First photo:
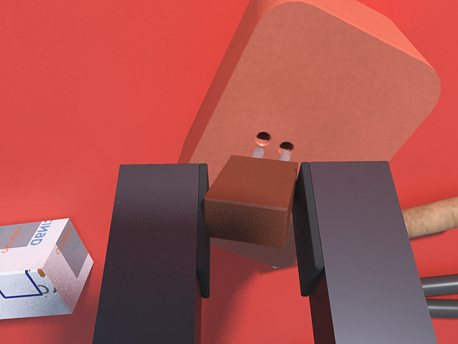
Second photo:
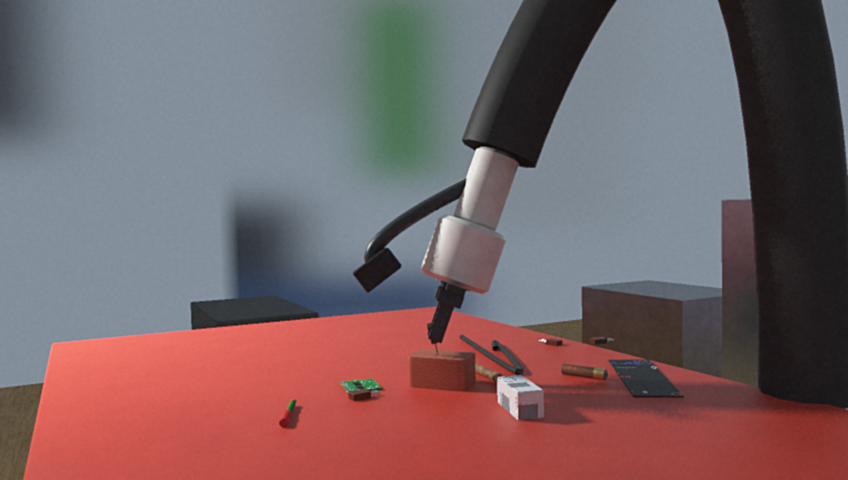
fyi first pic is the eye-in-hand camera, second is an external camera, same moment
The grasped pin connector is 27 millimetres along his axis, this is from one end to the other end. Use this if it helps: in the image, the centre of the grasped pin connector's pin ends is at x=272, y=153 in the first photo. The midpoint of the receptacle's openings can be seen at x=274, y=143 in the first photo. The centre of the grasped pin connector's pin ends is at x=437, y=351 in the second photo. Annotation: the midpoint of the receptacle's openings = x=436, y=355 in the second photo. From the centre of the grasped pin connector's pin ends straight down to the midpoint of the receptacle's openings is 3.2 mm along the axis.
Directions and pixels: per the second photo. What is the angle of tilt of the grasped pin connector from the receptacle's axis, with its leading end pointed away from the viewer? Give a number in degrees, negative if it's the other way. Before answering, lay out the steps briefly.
If it were straight, the grasped pin connector would be seen about 78° from end-on
It's seen about 68° from end-on
Its rear end leans 78 - 68 = 10° toward the viewer, so its leading end points away from the viewer
Answer: +10
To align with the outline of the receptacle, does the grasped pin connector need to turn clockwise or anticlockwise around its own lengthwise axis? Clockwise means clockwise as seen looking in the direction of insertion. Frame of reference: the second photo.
clockwise
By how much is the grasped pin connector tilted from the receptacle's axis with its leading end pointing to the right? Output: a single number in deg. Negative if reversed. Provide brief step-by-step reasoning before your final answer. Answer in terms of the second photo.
Leading end at x=437, y=351
20 mm back along its center line: x=431, y=332
If it were straight, that would be at x=436, y=330
The difference has a component of 4.7 px to the left
At about 1.09 px/mm, that's 4.7 / 1.09 = 4.3 mm
Its rear end leans asin(4.3 / 20) = 12° that way, so its leading end points to the right
Answer: +12
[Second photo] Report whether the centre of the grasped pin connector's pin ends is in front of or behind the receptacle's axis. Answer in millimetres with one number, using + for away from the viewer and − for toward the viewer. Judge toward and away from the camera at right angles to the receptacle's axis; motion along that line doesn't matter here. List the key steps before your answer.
The second photo: leading end at x=437, y=351, receptacle at x=436, y=355
The first photo: leading end at x=272, y=153, receptacle at x=274, y=143
Let g be the gap along the axis, d the offset away from the second photo's camera, and s the offset to the right in the second photo
s ≈ 0.3 mm
In the second photo it looks 3.0 mm out along the axis: 0.98 g + 0.21 d = 3.0
In the first photo it looks -0.6 mm across the axis (right is positive): 0.99 d - 0.15 s = -0.6
Solving: g = 3.2 mm, d = -0.6 mm
Answer: -0.6
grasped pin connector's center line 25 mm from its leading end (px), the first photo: x=246, y=216
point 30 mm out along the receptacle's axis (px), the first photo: x=282, y=259
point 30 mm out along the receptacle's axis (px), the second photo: x=436, y=322
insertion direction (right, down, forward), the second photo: [0.02, 1.00, 0.04]
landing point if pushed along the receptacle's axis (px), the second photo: x=437, y=355
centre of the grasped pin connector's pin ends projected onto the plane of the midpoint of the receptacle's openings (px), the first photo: x=271, y=144
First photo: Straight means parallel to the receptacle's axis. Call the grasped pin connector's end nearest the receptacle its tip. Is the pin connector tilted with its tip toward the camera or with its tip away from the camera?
It's tilted 14° with its tip away from the camera.
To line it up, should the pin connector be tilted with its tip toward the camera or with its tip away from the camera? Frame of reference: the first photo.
Tilt it 14° with its tip toward the camera.
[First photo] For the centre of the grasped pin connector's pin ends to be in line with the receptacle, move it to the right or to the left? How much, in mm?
right, 0.6 mm
